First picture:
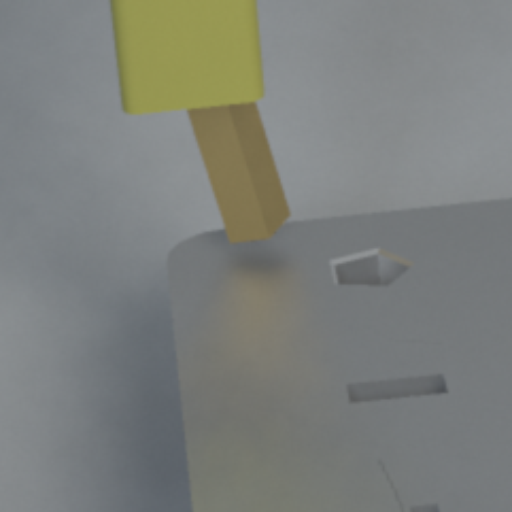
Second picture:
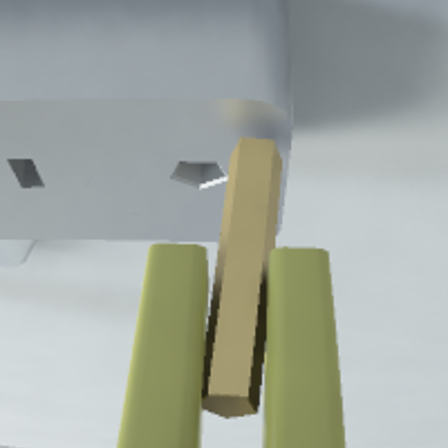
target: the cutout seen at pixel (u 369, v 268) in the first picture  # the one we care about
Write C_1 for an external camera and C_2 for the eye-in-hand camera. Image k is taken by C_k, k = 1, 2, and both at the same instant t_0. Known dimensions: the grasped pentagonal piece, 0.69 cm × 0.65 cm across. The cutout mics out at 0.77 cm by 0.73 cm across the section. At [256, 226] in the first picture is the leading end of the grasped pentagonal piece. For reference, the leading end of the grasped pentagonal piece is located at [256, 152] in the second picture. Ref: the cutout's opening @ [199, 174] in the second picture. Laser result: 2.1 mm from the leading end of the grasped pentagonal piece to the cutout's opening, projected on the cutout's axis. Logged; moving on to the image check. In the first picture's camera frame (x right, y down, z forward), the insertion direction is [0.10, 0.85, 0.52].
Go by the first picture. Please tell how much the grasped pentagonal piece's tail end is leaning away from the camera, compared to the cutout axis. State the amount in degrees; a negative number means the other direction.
-5
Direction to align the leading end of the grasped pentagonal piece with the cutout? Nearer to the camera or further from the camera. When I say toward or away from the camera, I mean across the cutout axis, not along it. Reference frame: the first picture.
Nearer
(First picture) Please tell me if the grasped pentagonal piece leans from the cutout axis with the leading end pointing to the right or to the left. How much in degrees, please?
11 deg right
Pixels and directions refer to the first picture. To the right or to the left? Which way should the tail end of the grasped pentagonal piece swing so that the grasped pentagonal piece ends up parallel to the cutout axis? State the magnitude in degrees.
11 deg right
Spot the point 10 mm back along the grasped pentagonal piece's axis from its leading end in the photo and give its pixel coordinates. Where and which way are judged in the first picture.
[229, 141]
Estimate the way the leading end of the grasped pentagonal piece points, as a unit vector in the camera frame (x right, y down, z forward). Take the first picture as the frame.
[0.29, 0.77, 0.56]
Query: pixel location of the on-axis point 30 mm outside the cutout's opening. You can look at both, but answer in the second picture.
[189, 378]
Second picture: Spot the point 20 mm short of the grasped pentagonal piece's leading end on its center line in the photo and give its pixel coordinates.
[242, 281]
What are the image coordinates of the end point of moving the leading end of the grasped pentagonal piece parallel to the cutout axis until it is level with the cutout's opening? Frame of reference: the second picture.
[256, 138]
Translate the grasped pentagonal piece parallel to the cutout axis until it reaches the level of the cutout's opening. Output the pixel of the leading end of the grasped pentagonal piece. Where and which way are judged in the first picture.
[258, 244]
